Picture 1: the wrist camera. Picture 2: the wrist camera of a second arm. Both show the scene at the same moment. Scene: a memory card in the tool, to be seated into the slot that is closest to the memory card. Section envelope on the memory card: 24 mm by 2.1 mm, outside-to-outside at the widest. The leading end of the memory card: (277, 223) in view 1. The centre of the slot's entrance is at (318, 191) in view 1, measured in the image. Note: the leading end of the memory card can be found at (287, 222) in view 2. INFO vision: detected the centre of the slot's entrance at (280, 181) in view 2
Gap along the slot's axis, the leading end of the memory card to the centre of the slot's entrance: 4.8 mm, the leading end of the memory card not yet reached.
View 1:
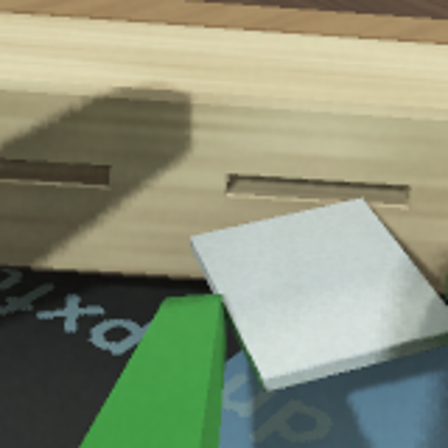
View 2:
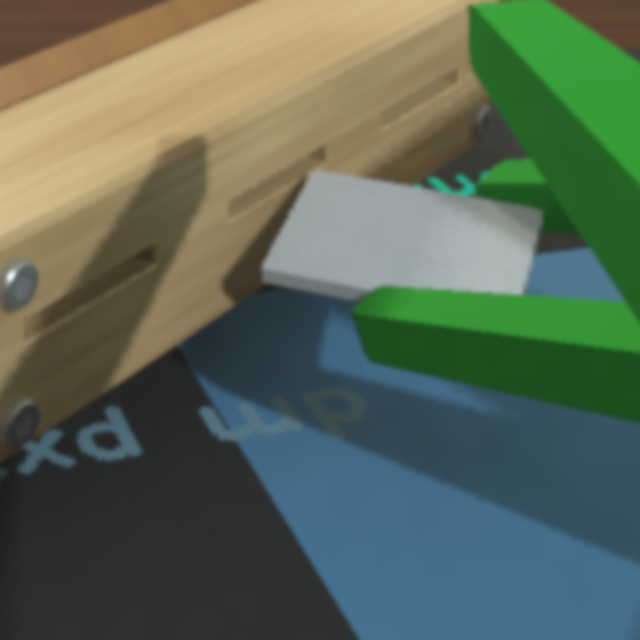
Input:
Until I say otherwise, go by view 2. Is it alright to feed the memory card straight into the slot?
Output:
No. Tilt the memory card's tail end 8° down in the image and 14° toward the camera, pivoting on its leading end. Turn it 9° clockwise, as seen from its tail end. Move the memory card 5 mm up in the image and 3 mm away from the camera. Then push it straight in.
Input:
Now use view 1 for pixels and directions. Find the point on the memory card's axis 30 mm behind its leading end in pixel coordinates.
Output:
(359, 350)
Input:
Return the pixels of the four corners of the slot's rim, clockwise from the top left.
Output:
(228, 175), (410, 187), (407, 206), (226, 194)
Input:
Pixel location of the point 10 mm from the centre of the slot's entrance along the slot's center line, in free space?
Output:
(323, 226)
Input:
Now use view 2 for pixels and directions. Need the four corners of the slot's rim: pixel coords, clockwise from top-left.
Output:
(229, 201), (328, 144), (327, 162), (229, 221)
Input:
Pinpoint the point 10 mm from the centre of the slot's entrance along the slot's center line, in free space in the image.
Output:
(343, 201)
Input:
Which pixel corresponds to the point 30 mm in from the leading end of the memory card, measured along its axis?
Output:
(514, 265)
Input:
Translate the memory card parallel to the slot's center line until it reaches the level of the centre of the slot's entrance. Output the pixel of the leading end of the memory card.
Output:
(257, 212)
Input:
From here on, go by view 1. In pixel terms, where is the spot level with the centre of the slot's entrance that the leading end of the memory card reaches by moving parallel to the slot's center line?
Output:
(276, 206)
